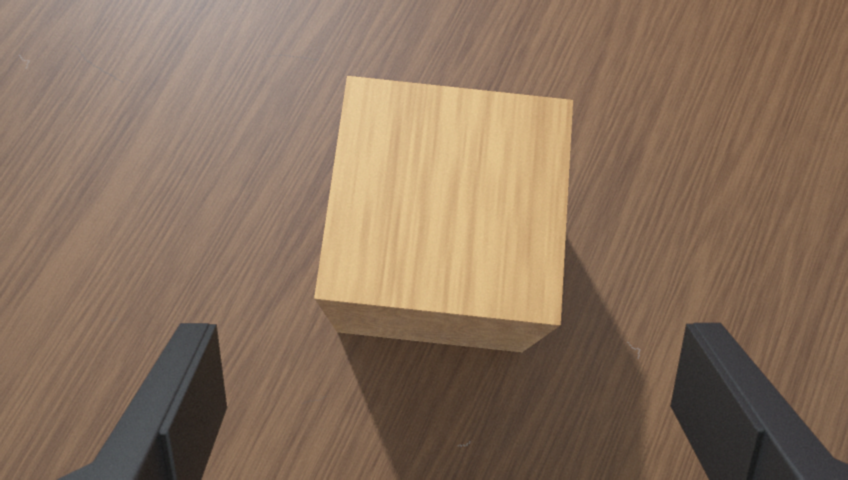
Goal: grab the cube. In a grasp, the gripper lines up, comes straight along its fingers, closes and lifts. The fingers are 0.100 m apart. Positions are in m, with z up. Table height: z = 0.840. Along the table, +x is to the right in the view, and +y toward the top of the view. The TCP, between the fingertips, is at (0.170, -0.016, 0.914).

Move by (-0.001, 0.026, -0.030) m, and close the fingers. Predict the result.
It's held firmly, and lifts cleanly.

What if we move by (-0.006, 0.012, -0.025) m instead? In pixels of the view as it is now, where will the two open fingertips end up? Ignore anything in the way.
(224, 328) and (613, 327)

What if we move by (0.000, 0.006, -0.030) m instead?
(252, 352) and (633, 352)

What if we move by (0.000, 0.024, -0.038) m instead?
(262, 292) and (619, 292)

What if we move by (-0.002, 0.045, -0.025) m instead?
(251, 204) and (621, 205)

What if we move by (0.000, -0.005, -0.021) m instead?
(241, 394) and (648, 393)

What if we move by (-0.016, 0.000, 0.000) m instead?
(149, 366) and (606, 365)

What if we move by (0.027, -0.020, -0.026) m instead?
(353, 460) and (753, 458)
